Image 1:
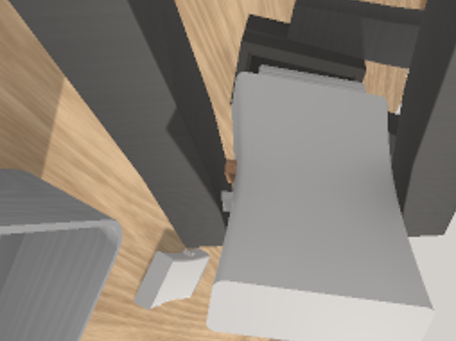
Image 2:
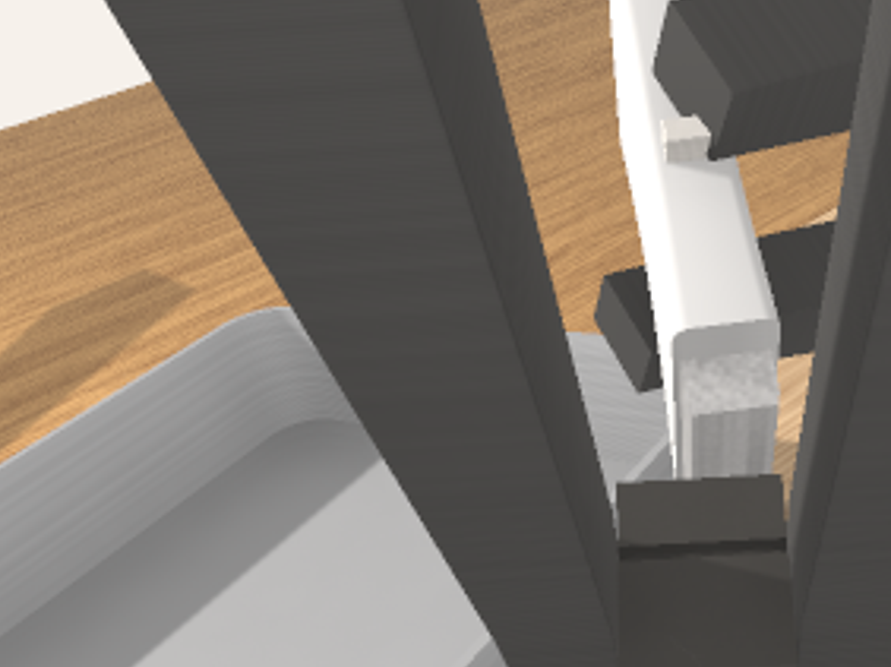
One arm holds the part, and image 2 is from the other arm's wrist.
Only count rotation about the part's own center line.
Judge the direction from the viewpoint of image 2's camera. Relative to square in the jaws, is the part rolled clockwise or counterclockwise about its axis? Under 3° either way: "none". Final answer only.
Counterclockwise
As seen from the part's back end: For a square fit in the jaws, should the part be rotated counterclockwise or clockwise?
Counterclockwise
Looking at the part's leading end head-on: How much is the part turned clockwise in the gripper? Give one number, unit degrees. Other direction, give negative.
-14.7
